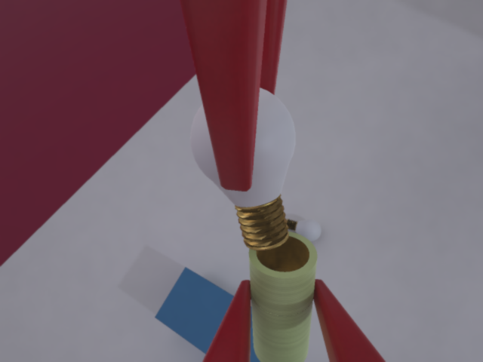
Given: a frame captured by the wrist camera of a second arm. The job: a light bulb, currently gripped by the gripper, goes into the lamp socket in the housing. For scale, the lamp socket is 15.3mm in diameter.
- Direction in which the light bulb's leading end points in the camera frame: [0.23, 0.92, 0.30]
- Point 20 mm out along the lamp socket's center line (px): (283, 193)
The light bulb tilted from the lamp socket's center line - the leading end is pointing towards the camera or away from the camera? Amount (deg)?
Towards, 10°
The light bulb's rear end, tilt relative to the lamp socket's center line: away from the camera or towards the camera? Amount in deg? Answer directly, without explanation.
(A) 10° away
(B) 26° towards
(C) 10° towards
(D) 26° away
A
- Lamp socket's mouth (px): (282, 252)
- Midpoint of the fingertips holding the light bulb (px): (248, 160)
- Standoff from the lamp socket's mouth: 2 mm
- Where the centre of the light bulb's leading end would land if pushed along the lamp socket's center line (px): (266, 243)
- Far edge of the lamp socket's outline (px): (282, 235)
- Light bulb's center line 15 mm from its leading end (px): (255, 192)
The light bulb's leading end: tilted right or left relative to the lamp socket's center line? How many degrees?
Right, 12°
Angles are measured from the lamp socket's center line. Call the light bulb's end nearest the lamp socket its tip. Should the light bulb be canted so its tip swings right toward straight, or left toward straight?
Left
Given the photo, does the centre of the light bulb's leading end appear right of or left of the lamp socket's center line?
Left
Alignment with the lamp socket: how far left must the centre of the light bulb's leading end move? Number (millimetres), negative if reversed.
-5
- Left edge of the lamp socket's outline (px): (256, 251)
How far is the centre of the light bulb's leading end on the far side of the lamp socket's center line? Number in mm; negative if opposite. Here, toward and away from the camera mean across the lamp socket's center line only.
4
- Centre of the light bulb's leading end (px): (266, 238)
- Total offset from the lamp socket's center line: 6 mm
